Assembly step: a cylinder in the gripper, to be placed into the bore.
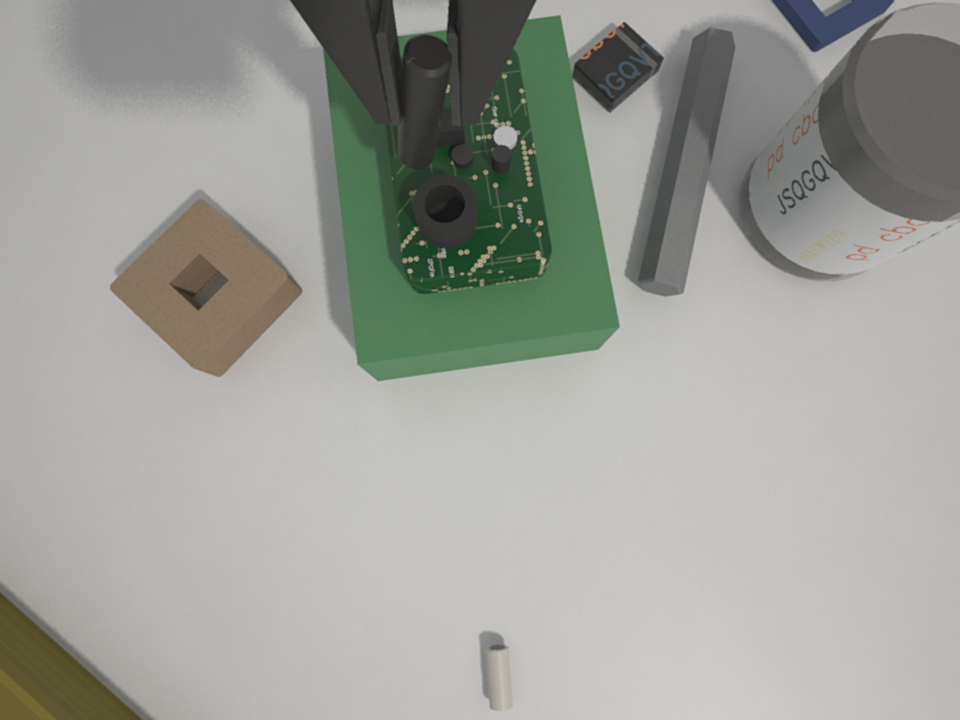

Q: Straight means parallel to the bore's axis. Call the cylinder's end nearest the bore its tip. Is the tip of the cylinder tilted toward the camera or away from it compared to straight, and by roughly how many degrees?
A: Away from the camera, 2°

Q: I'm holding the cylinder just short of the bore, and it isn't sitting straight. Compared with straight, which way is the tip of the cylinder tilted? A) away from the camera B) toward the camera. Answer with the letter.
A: A

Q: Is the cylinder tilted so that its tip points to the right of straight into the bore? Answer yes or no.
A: no

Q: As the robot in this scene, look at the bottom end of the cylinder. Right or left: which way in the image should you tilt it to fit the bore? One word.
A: right

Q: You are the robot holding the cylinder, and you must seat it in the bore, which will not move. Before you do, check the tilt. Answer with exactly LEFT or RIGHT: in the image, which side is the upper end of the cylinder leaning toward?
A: RIGHT

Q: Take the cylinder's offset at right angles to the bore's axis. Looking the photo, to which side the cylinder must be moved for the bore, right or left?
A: Right

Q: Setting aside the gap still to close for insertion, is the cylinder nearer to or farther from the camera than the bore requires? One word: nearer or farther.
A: farther

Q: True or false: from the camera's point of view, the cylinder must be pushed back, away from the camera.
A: False
